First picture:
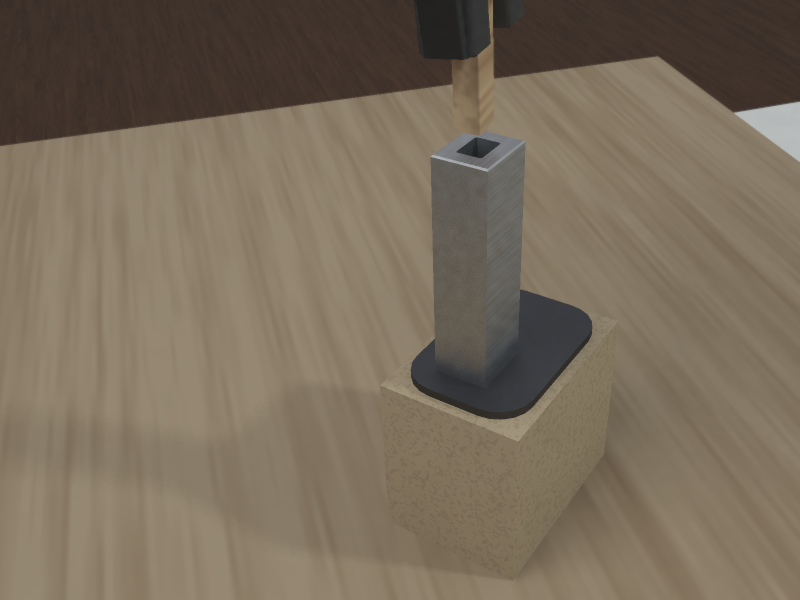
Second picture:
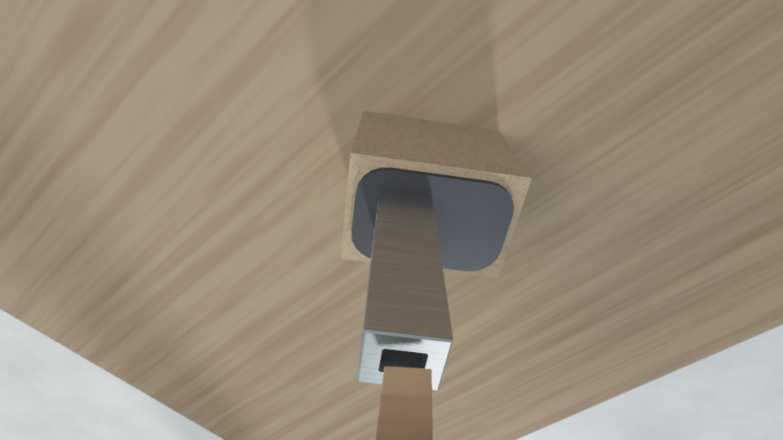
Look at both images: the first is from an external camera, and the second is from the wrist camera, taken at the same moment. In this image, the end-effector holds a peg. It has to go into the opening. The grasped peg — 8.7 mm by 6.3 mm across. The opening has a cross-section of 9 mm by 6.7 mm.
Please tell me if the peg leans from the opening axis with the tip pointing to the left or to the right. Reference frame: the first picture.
right
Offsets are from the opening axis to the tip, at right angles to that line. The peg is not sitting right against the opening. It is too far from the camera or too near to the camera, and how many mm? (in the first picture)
Too far from the camera, by 1 mm.
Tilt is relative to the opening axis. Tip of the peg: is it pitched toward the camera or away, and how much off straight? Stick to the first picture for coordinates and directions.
Away, 3°
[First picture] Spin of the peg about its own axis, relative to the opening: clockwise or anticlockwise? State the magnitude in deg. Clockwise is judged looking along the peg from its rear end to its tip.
anticlockwise, 8°
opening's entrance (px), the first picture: (478,147)
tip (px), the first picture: (474,124)
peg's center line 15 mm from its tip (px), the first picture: (472,61)
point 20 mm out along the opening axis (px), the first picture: (479,61)
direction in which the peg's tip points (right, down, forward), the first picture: [0.07, 0.79, 0.61]
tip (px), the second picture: (407,379)
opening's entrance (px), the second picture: (403,362)
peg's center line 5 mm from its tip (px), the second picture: (406,403)
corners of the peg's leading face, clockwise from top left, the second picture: (383,366), (432,368), (430,392), (384,389)
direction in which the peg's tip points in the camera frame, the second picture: [0.08, -0.49, 0.87]
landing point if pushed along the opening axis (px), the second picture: (407,358)
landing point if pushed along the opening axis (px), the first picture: (474,145)
